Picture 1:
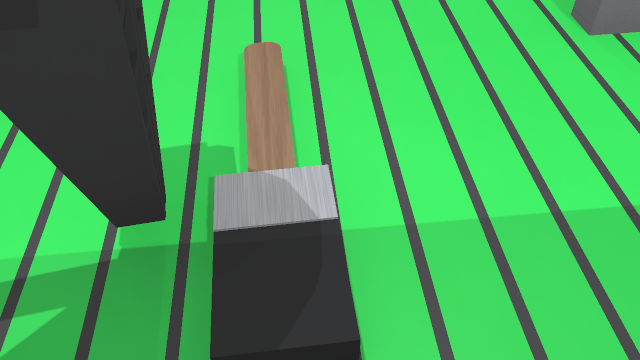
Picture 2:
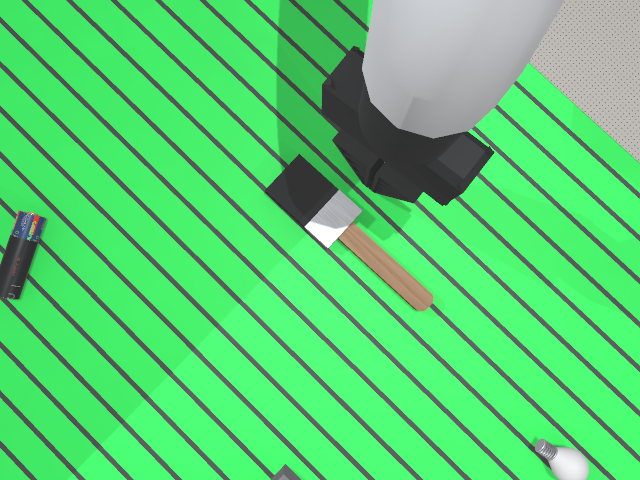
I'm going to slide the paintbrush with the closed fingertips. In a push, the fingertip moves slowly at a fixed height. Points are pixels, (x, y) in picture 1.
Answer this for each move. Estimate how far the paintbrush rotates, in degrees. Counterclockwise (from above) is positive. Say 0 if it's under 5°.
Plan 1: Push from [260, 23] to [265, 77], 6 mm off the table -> 0
